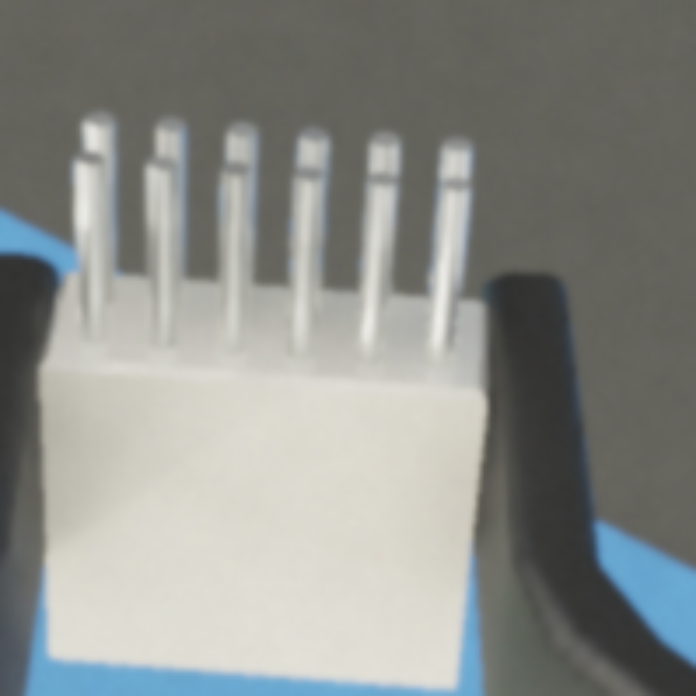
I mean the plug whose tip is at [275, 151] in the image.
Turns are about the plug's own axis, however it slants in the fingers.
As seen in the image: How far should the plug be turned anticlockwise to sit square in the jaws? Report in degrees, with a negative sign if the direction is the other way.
3
